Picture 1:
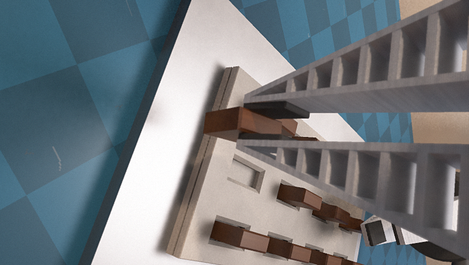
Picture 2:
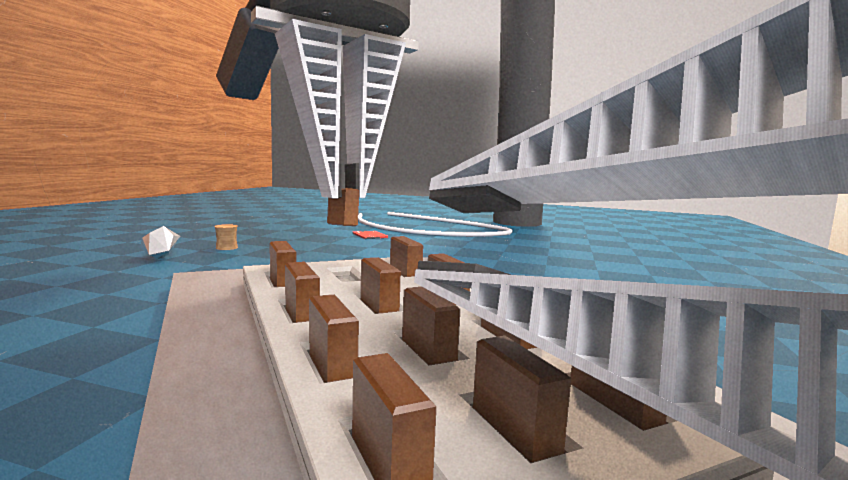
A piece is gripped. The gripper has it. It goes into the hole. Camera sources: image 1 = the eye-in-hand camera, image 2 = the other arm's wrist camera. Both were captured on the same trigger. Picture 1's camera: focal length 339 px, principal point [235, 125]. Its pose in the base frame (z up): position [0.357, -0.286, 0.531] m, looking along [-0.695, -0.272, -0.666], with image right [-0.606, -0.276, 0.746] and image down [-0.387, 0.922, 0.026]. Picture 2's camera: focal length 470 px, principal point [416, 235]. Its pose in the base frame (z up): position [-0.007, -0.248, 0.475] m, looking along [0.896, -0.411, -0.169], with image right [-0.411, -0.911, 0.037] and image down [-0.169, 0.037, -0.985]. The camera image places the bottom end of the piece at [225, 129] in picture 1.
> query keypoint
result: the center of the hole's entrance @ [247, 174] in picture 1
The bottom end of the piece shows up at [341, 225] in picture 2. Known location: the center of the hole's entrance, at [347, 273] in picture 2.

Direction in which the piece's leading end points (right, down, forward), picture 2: [-0.06, 1.00, 0.03]
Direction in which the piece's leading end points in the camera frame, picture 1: [-0.69, 0.09, 0.72]
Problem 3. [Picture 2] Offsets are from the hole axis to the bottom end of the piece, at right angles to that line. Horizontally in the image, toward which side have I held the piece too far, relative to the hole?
The left.
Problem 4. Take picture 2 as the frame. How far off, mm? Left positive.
3 mm
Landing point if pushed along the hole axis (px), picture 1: [196, 128]
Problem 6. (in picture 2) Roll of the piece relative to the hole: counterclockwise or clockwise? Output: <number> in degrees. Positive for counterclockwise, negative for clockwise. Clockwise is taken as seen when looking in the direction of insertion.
9
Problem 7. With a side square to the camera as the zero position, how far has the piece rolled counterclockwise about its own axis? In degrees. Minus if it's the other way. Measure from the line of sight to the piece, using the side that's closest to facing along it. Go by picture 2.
25
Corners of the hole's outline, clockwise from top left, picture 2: [331, 268], [349, 267], [364, 279], [344, 280]
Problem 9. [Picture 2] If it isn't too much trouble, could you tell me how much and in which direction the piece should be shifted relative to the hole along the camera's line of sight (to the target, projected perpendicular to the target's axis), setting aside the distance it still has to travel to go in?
44 mm toward the camera
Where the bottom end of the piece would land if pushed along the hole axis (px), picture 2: [341, 254]
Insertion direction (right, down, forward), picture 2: [-0.04, 0.98, 0.17]
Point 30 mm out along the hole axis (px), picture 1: [295, 182]
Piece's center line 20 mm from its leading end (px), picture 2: [343, 191]
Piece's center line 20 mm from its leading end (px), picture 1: [260, 125]
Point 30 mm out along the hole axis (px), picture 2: [348, 214]
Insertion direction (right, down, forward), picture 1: [-0.75, -0.03, 0.67]
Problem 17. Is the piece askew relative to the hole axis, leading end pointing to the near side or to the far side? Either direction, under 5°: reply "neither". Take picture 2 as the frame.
Near side
